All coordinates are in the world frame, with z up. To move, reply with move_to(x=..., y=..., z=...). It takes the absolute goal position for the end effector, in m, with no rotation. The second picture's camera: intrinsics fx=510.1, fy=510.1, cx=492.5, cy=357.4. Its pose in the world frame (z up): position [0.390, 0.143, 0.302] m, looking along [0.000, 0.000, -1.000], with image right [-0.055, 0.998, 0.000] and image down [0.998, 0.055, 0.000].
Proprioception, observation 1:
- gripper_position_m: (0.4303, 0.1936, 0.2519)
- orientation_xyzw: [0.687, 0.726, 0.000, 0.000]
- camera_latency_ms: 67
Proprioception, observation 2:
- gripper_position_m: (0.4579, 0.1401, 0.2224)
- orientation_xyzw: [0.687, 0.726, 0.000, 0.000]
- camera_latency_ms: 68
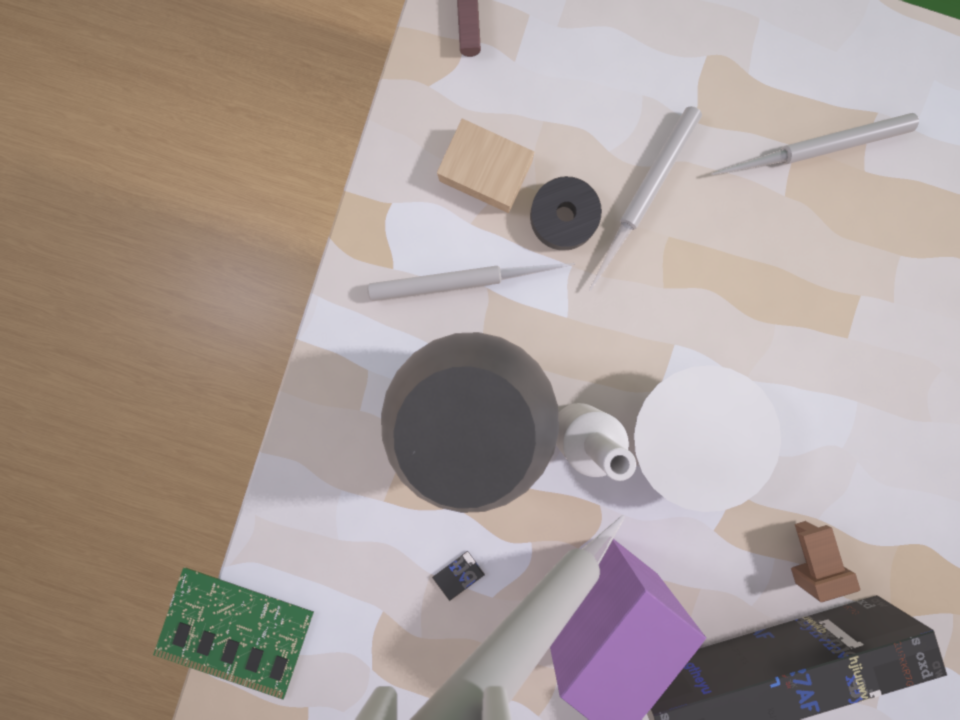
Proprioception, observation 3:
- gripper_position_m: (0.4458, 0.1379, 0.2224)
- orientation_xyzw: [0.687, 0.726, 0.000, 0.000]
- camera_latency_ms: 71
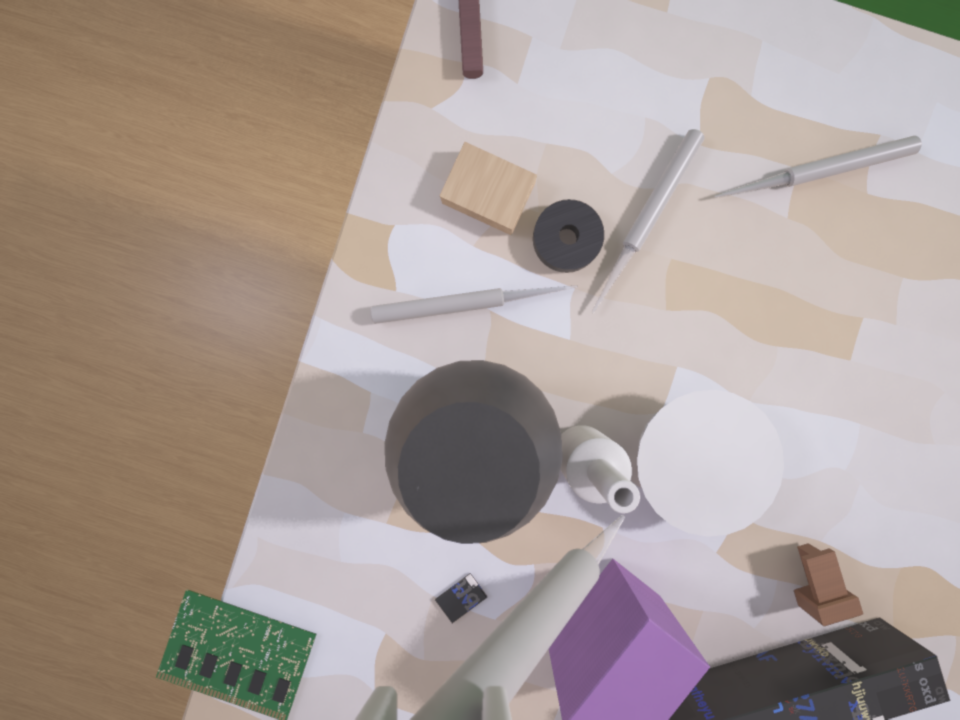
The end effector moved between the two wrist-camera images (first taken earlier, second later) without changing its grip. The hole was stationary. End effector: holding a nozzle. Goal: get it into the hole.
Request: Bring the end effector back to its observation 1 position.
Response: move_to(x=0.4303, y=0.1936, z=0.2519)
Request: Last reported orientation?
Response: [0.687, 0.726, 0.000, 0.000]
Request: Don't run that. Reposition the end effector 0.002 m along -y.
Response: move_to(x=0.4458, y=0.1359, z=0.2224)
